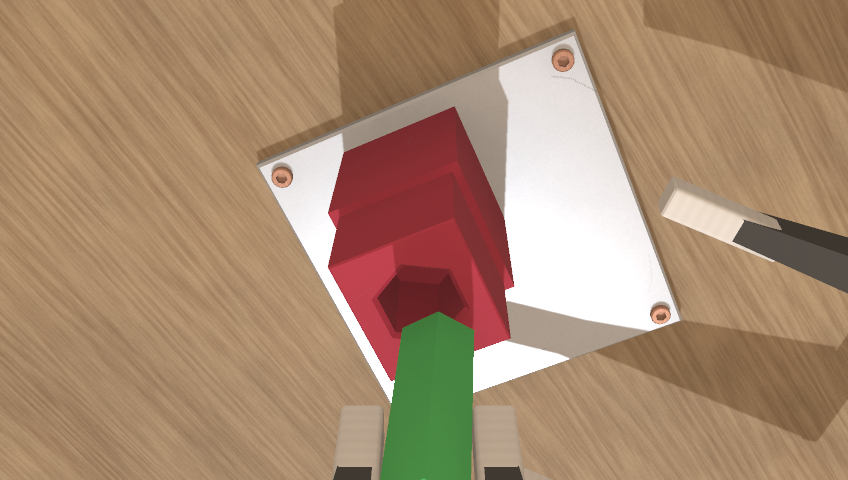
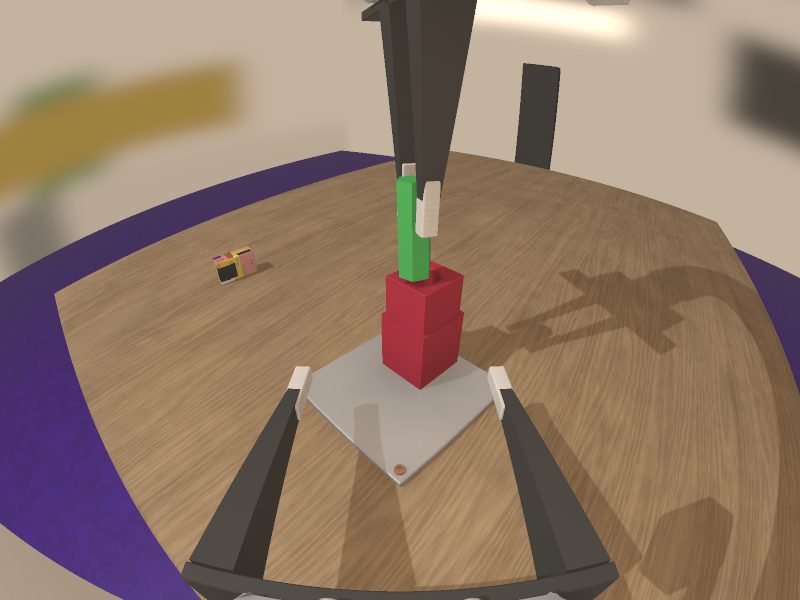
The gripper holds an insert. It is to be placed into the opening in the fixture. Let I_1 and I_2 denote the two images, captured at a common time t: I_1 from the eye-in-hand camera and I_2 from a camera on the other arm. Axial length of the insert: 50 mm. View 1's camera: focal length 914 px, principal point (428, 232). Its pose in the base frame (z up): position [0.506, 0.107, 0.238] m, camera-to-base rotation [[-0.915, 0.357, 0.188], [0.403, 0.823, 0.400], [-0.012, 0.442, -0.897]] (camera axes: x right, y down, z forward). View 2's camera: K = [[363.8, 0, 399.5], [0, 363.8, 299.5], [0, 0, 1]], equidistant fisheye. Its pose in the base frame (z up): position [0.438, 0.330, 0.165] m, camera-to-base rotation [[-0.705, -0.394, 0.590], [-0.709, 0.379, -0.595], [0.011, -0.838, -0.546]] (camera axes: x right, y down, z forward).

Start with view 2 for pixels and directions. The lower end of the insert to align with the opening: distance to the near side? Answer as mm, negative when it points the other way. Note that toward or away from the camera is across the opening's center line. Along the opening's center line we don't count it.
-7
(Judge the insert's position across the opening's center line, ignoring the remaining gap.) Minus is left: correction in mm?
6 mm
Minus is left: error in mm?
-6 mm
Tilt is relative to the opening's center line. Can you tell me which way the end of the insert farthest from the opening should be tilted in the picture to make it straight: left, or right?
Right
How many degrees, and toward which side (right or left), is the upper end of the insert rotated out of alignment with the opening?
2.1° to the left
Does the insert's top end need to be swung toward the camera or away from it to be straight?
The top end needs to be swung toward the camera.
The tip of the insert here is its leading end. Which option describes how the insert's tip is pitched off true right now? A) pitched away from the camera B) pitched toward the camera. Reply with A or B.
B
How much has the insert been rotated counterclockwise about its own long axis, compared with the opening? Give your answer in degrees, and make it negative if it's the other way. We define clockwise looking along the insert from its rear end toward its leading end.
-23.8
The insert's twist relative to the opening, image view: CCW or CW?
CW
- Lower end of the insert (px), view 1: (438, 346)
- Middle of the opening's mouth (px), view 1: (420, 304)
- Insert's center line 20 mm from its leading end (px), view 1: (433, 404)
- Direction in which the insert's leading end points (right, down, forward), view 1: [0.06, -0.46, 0.89]
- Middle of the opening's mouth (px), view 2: (425, 275)
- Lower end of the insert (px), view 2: (414, 274)
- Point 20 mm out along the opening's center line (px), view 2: (427, 241)
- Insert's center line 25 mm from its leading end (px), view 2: (414, 228)
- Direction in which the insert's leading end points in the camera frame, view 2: [0.02, 0.86, 0.52]
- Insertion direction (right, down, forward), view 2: [-0.01, 0.84, 0.55]
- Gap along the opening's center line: 4 mm
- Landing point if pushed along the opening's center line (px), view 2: (414, 280)
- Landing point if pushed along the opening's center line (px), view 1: (438, 335)
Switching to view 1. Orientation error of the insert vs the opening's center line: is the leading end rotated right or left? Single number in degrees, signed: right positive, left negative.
2.6
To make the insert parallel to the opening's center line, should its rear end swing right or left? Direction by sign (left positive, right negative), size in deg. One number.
-2.6
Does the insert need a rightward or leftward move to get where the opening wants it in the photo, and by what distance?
Leftward, 4 mm
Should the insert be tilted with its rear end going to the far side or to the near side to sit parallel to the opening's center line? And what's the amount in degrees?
Near side, 1.1°
